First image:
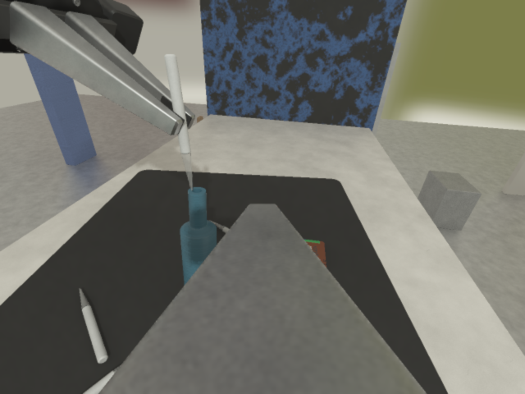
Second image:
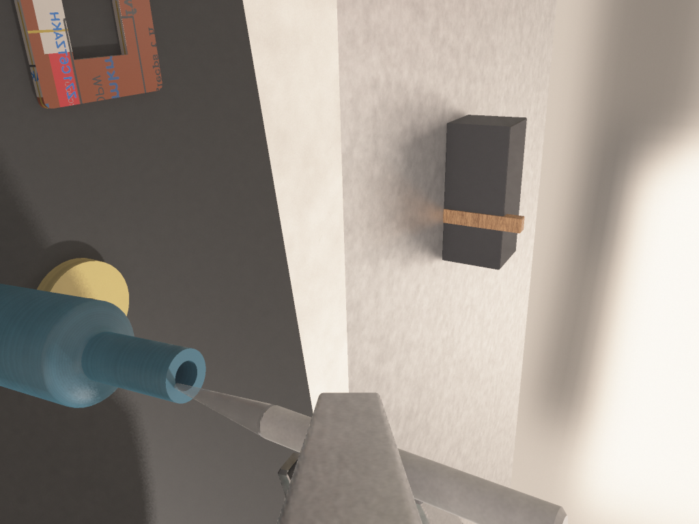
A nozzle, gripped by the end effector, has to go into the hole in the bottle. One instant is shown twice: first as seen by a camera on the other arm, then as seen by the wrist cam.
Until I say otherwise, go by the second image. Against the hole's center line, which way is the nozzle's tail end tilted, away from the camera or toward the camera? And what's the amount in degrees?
toward, 3 degrees
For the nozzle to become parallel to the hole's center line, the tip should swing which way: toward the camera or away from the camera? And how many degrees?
toward, 3 degrees
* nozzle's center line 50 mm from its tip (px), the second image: (348, 451)
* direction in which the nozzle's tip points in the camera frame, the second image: [-0.82, -0.14, 0.55]
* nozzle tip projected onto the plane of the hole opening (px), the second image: (175, 385)
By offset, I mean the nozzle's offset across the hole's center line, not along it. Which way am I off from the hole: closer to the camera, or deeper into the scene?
Closer to the camera.
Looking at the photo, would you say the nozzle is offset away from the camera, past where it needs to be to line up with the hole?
No
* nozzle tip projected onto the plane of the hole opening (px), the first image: (192, 190)
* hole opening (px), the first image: (197, 190)
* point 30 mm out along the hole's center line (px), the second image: (287, 399)
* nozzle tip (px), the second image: (176, 386)
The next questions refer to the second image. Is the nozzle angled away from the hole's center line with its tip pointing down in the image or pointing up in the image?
up
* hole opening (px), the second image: (186, 375)
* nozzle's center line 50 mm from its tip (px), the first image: (181, 123)
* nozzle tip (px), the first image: (192, 190)
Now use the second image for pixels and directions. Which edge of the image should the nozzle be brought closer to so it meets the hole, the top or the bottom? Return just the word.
top
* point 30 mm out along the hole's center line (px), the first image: (195, 152)
